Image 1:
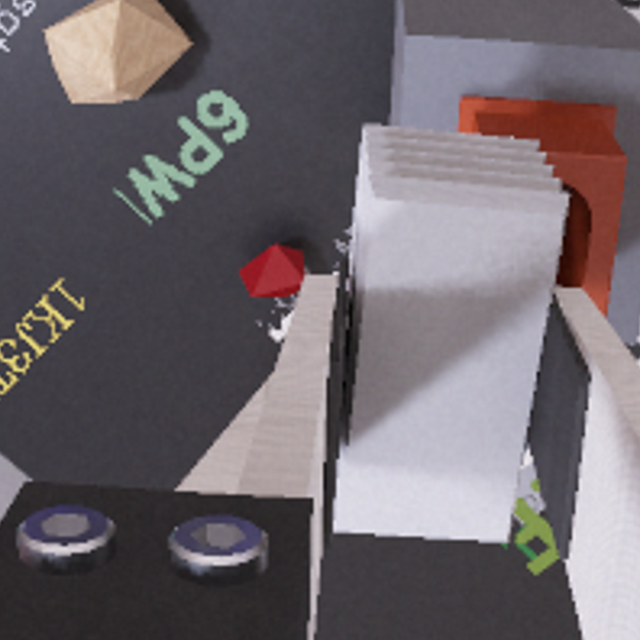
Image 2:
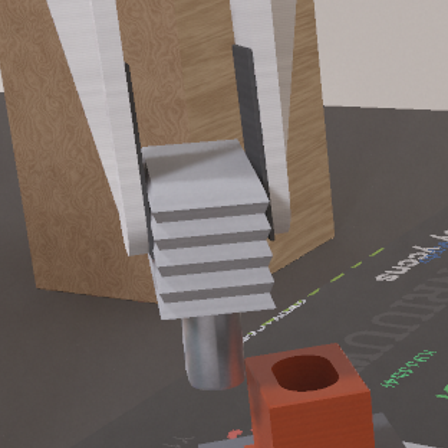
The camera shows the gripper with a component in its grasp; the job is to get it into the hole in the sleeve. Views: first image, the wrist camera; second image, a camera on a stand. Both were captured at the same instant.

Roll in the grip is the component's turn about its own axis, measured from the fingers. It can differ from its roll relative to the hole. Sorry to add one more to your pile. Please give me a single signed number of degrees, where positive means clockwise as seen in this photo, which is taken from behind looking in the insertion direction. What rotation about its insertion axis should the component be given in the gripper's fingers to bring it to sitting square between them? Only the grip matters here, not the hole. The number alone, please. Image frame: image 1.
-3
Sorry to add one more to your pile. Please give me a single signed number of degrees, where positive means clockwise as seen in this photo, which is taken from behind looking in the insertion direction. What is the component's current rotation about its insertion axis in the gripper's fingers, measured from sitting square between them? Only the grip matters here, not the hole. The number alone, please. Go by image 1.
3
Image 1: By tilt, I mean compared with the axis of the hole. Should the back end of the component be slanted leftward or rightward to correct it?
It should be slanted leftward.
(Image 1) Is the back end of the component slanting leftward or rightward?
It slants rightward.
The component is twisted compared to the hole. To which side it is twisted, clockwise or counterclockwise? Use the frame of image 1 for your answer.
Clockwise
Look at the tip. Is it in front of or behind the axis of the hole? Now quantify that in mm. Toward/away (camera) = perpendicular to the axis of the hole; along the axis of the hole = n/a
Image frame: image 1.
in front, 5.2 mm
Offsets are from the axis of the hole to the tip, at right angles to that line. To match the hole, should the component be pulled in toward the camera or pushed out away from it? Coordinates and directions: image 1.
Pushed out
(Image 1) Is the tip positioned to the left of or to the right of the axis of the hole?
left
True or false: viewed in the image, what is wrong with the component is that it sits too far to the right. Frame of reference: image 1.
False
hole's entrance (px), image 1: [546, 246]
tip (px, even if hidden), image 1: [420, 243]
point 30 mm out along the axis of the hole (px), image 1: [576, 337]
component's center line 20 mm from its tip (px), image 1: [431, 301]
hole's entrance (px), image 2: [304, 372]
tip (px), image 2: [215, 373]
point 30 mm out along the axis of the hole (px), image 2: [290, 227]
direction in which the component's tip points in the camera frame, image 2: [0.04, 0.94, 0.35]
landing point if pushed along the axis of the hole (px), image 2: [216, 386]
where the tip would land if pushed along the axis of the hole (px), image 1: [419, 237]
